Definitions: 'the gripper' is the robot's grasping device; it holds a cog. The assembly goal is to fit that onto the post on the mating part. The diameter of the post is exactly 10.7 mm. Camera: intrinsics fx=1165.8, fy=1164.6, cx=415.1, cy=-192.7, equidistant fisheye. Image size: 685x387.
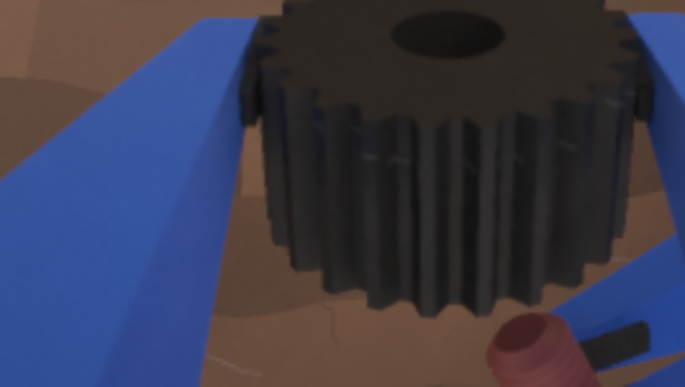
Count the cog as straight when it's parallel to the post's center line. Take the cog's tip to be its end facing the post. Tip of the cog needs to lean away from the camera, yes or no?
No
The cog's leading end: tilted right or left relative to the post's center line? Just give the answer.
left
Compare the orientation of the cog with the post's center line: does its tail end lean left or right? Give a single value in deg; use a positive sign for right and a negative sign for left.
24.2
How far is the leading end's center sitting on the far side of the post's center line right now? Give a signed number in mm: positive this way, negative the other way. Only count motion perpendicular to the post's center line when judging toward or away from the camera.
0.2
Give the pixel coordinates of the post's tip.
(520, 332)
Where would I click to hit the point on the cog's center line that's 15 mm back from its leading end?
(447, 89)
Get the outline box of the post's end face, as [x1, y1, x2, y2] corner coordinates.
[494, 313, 546, 352]
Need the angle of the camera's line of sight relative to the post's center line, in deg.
53.0
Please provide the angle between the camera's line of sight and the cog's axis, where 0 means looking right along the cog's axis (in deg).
56.3
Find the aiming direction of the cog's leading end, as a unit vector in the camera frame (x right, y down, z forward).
[0.01, 0.97, 0.24]
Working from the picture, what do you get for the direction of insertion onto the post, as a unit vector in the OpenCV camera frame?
[0.43, 0.88, 0.20]
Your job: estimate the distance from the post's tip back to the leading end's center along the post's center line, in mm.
20.0
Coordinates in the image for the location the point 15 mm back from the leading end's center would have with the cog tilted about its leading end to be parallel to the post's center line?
(386, 100)
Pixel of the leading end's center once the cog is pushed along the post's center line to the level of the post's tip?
(518, 332)
